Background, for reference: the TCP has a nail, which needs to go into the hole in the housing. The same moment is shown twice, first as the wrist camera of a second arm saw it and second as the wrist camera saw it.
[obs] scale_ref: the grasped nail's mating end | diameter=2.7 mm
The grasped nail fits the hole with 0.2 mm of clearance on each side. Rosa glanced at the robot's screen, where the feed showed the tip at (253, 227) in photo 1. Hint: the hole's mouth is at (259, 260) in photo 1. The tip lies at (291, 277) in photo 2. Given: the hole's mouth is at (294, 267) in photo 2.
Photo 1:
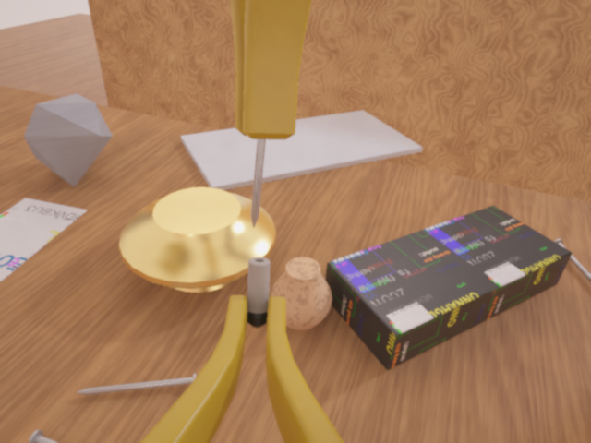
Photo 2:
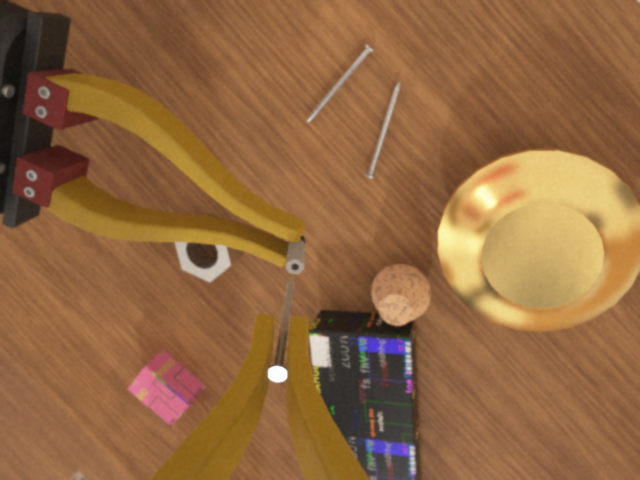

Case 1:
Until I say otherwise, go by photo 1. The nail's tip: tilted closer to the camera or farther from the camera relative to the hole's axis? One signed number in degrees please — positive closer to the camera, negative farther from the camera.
-1

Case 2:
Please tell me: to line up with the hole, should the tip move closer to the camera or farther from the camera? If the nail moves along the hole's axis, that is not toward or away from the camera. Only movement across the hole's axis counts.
farther

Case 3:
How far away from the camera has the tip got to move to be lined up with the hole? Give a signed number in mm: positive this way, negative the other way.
1.5

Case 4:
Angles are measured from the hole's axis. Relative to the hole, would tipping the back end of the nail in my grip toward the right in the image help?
No

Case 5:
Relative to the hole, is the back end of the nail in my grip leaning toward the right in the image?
Yes
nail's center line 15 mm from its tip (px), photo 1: (257, 182)
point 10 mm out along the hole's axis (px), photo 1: (260, 232)
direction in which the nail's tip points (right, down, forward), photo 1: [-0.11, 0.96, 0.27]
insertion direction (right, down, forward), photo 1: [-0.05, 0.96, 0.26]
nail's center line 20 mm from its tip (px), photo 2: (286, 311)
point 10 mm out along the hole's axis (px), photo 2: (293, 280)
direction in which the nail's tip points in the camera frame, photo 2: [0.03, -0.48, 0.88]
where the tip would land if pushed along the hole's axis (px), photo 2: (293, 261)
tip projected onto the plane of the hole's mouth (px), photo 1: (252, 262)

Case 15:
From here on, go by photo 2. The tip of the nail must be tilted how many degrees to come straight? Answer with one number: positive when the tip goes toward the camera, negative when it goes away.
-3°

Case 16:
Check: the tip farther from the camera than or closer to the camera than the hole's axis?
closer

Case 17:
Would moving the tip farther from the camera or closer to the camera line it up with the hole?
farther
